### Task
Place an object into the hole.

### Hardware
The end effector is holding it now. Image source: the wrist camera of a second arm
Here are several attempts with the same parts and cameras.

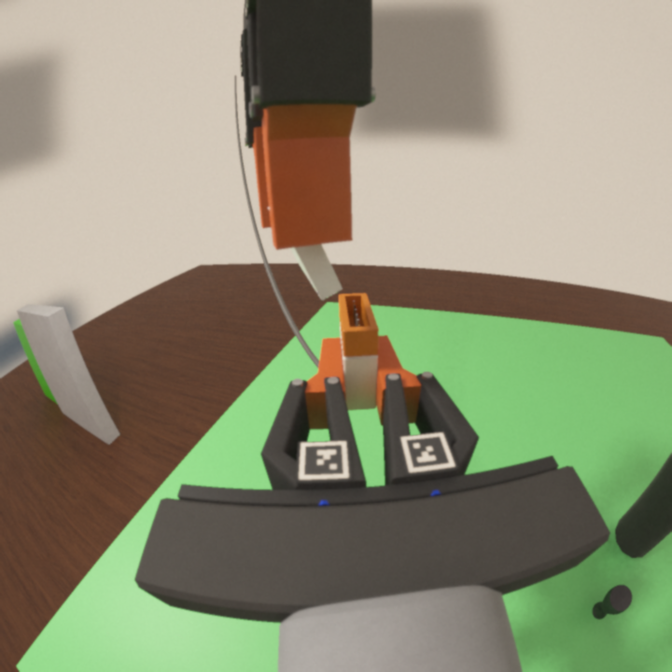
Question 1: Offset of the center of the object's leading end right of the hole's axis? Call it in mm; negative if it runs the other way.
-17
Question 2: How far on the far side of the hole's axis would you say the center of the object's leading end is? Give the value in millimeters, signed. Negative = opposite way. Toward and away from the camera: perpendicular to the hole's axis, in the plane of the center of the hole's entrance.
-17
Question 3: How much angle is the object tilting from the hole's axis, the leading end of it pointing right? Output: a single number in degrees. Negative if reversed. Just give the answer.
+20
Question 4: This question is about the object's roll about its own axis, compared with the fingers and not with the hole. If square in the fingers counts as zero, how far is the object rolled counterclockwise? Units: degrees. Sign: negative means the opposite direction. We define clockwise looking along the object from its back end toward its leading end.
-1
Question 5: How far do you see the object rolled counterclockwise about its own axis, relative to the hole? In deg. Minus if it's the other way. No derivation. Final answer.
+15
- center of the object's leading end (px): x=317, y=274
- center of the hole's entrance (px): x=356, y=309
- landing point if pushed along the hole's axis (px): x=321, y=325
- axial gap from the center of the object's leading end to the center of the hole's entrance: 23 mm

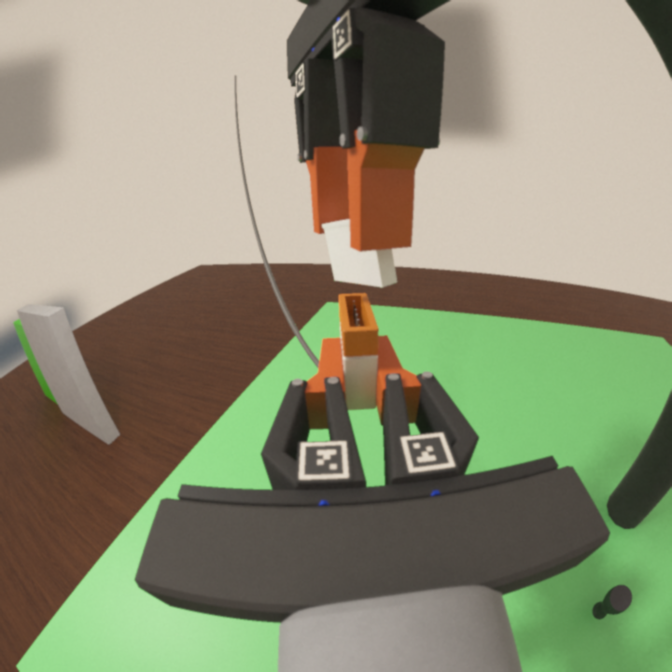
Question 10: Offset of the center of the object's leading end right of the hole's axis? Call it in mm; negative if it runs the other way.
+4
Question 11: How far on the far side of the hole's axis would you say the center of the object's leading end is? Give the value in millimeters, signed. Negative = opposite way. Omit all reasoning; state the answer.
+1
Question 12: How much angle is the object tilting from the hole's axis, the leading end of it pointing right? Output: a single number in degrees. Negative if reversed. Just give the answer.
+9
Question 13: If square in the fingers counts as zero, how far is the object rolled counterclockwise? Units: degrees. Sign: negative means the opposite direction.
+12
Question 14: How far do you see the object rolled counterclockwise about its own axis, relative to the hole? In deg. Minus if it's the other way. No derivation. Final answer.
+31
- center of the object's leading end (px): x=363, y=281
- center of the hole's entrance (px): x=356, y=309
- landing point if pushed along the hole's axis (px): x=363, y=308
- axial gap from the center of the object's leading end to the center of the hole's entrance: 14 mm

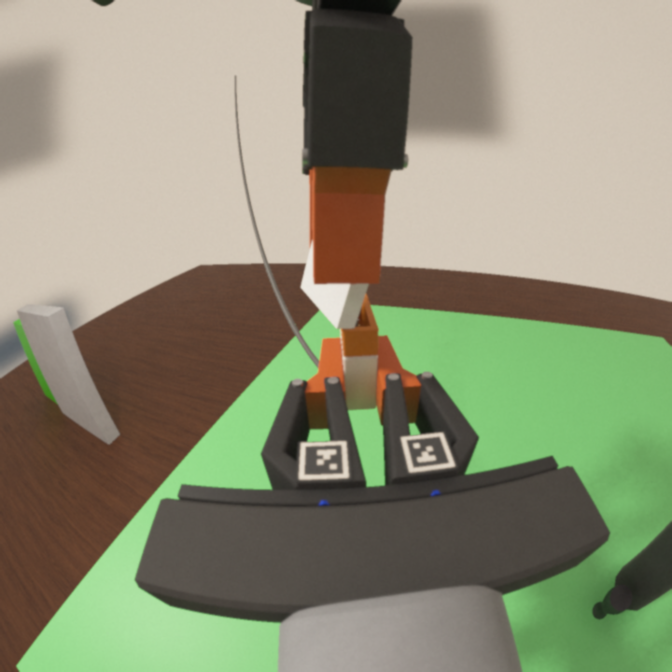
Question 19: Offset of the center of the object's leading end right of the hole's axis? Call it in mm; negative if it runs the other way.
-15
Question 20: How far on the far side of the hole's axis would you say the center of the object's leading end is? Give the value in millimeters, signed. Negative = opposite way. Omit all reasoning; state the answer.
-10
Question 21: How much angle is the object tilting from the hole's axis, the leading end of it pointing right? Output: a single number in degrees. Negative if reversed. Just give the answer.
-17
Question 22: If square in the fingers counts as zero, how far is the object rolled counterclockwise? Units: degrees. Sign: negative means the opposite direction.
+23
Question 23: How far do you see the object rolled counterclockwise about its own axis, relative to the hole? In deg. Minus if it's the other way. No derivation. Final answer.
+26
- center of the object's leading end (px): x=325, y=306
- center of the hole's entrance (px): x=356, y=309
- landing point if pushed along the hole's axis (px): x=325, y=318
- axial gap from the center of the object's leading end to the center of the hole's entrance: 6 mm
